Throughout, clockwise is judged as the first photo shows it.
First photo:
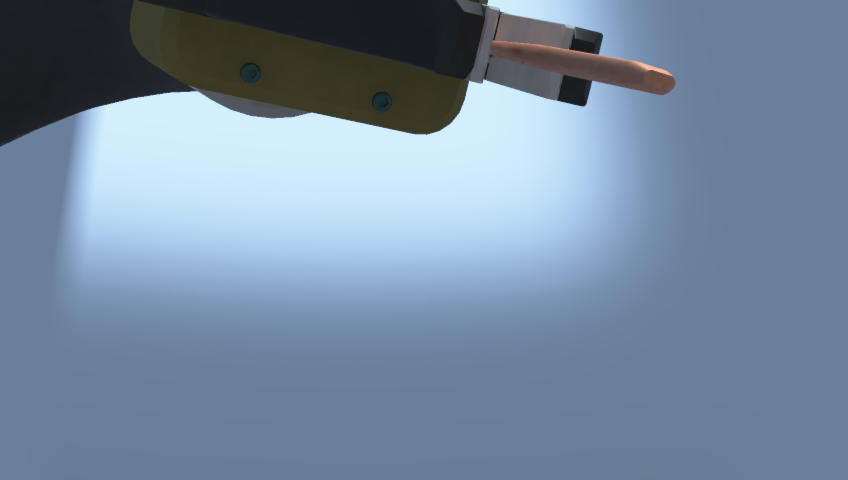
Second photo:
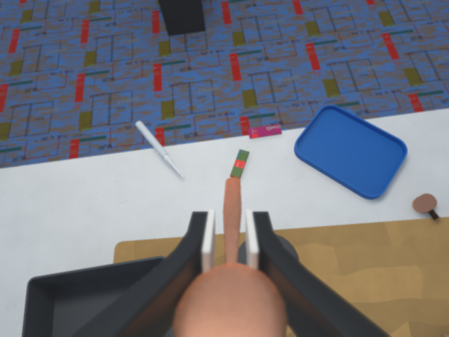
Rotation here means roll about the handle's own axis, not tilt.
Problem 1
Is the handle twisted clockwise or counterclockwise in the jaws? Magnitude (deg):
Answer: 4° clockwise
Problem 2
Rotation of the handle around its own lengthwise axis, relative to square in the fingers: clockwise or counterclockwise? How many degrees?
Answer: 4° clockwise
